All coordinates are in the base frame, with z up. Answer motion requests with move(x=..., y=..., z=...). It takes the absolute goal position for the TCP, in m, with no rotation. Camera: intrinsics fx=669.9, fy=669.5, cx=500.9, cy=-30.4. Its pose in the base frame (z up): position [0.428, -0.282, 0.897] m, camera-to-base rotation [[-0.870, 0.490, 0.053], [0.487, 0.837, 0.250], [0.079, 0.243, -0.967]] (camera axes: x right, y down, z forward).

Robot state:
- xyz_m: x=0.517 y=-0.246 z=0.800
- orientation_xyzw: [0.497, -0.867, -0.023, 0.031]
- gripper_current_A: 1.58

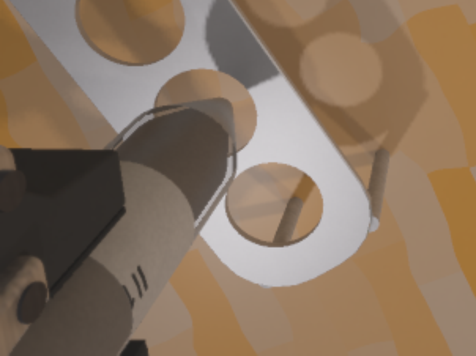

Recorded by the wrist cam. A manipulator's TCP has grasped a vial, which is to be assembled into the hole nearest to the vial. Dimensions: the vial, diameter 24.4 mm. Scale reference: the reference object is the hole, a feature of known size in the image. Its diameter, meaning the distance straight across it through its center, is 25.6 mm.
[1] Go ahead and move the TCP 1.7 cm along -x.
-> move(x=0.500, y=-0.246, z=0.800)

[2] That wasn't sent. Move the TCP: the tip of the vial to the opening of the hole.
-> move(x=0.525, y=-0.245, z=0.793)

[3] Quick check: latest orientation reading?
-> [0.497, -0.867, -0.023, 0.031]
